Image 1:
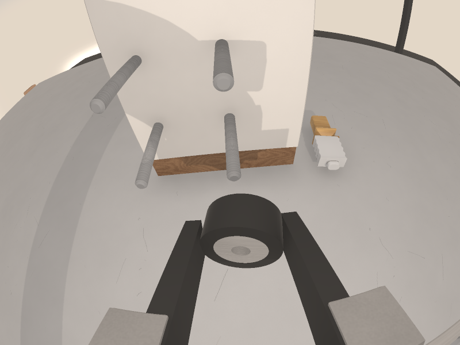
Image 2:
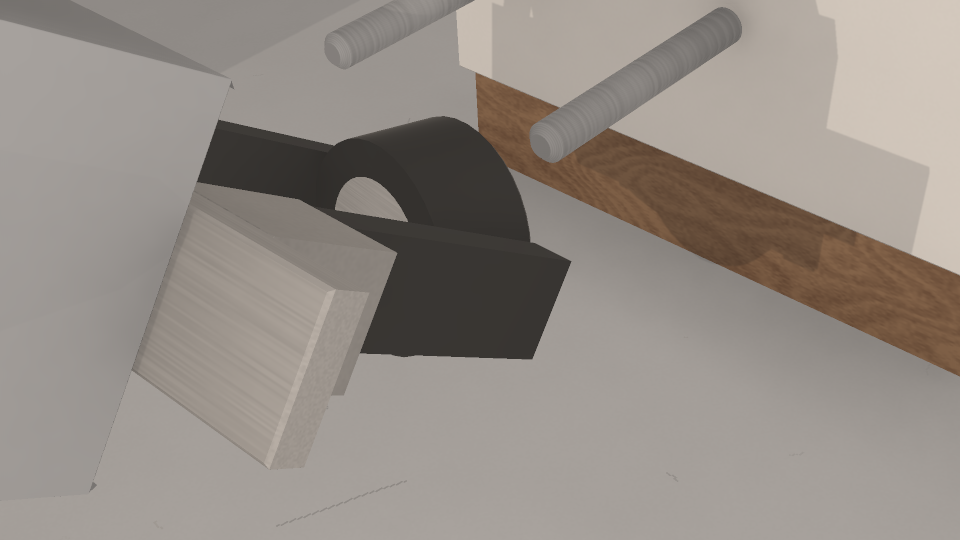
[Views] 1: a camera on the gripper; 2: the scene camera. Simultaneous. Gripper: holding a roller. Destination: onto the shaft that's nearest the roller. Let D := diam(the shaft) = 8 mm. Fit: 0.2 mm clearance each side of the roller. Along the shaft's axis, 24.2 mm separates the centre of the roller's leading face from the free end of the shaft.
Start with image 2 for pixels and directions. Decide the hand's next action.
Swing the roller's back end 13.1° down in the image, pivoting on its leading end. Shift the roller 4 mm up in the image and 1 mm farther from the camera. Then push it straight on.

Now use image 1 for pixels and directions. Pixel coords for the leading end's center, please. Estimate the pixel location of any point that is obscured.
(244, 218)

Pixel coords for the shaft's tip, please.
(234, 178)

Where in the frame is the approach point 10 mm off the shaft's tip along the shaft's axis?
(235, 193)

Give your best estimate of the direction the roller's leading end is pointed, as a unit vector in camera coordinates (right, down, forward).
[0.12, -0.65, 0.75]

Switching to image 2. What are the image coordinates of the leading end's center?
(463, 221)

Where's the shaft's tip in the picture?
(540, 146)

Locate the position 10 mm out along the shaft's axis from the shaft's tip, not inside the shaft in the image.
(503, 170)

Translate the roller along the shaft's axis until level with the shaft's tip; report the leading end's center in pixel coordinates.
(554, 160)

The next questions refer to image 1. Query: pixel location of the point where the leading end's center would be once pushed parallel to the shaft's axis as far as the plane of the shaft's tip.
(240, 179)
